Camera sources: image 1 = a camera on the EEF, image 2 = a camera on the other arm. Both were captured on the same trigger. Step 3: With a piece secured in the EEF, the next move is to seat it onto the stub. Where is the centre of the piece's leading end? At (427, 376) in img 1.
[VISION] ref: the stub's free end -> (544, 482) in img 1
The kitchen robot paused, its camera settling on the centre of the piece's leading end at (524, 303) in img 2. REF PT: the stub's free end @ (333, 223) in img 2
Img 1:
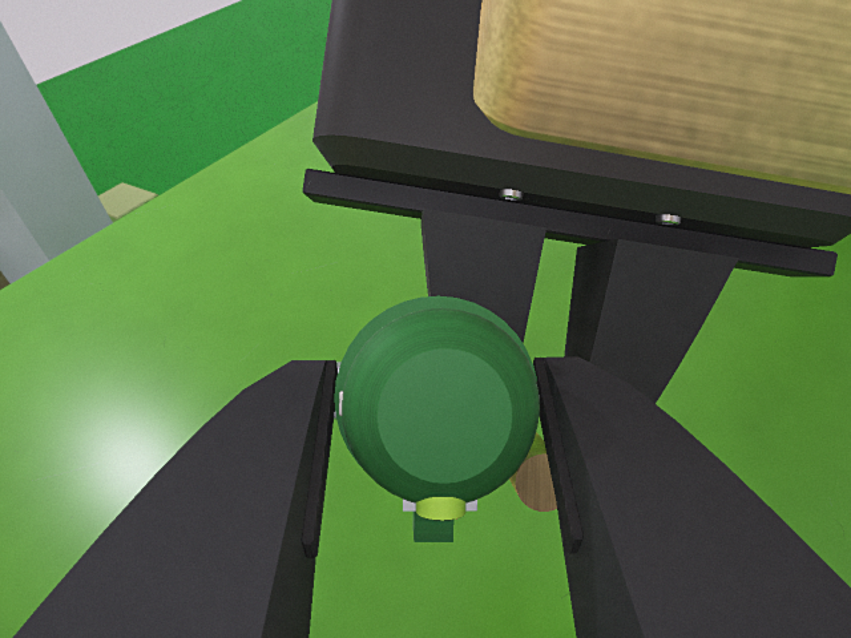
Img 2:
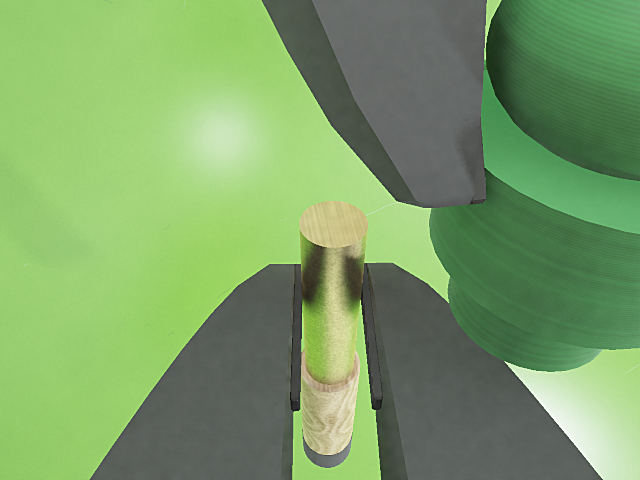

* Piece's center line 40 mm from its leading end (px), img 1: (441, 407)
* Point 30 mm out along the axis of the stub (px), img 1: (584, 537)
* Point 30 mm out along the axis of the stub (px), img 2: (338, 61)
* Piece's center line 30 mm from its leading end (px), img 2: (611, 132)
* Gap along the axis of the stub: 0.0008 m
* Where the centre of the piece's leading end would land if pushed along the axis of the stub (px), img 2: (523, 306)
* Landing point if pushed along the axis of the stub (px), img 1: (427, 376)
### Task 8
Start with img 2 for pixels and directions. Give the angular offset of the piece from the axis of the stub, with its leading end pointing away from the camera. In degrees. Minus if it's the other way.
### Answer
1
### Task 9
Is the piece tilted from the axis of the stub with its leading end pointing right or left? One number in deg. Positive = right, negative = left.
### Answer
1
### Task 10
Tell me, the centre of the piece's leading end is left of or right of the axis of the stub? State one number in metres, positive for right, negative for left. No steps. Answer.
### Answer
0.0332
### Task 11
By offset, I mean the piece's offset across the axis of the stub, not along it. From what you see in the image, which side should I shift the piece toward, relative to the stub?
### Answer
The left
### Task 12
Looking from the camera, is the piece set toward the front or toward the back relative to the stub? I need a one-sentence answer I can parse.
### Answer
It is set toward the front.
